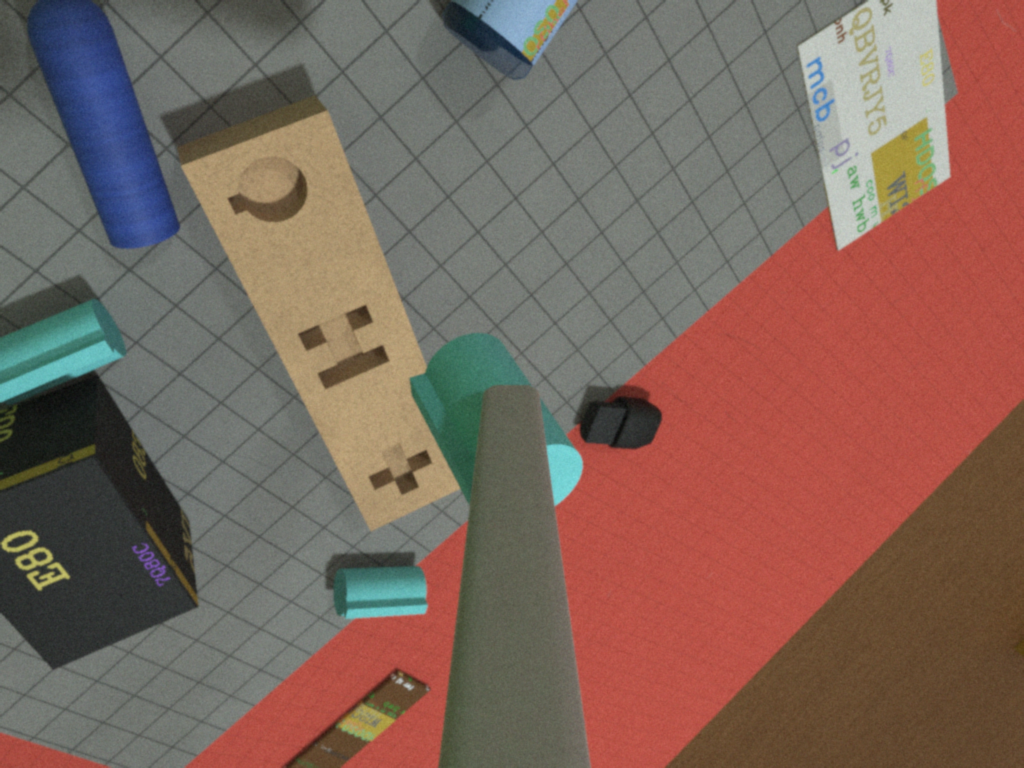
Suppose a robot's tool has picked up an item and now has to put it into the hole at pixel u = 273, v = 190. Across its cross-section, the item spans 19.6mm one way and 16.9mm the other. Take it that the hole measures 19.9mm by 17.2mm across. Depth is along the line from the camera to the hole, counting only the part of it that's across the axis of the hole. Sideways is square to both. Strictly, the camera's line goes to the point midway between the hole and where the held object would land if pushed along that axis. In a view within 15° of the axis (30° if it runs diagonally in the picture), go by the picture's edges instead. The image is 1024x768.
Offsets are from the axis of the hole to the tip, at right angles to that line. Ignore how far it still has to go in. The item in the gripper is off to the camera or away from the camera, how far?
Away from the camera, 17 mm.

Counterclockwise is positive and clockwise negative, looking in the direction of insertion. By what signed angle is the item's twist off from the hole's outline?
-11°

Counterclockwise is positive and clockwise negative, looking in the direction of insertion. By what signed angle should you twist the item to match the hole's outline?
+11°

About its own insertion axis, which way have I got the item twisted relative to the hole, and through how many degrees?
Clockwise, through 11 degrees.

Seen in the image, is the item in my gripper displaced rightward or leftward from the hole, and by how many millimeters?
Rightward, 16 mm

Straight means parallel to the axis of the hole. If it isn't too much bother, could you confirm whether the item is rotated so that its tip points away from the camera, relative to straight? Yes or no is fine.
No

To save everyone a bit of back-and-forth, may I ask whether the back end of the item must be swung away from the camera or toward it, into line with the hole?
Toward

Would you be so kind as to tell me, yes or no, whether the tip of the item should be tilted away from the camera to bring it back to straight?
Yes
